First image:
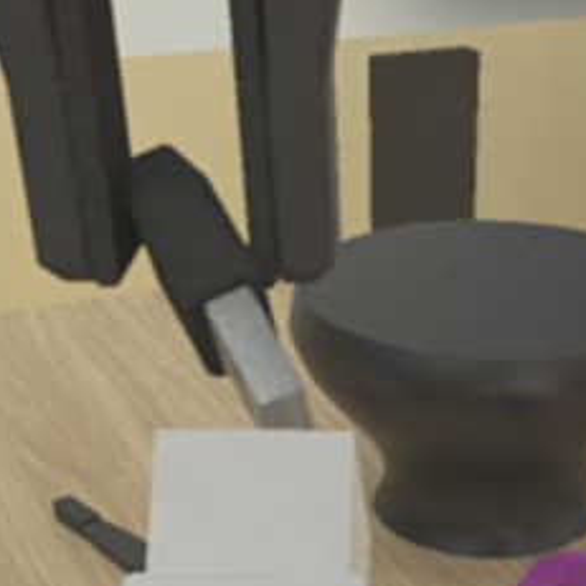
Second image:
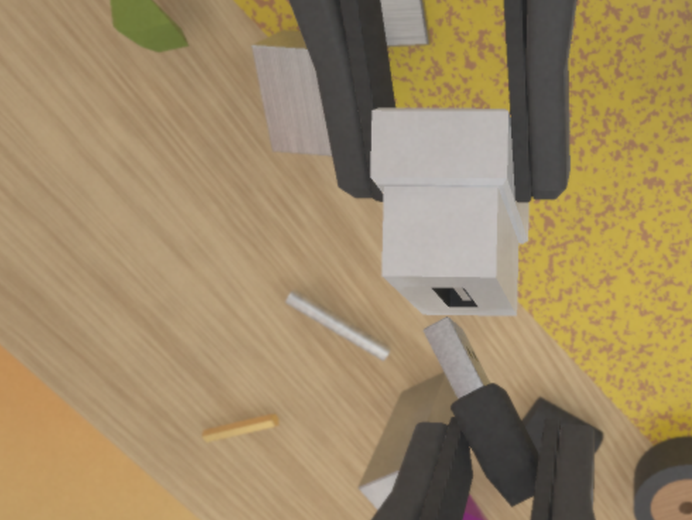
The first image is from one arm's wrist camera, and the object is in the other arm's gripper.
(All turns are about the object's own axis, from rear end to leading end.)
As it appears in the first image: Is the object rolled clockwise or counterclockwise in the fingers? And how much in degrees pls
counterclockwise, 1°
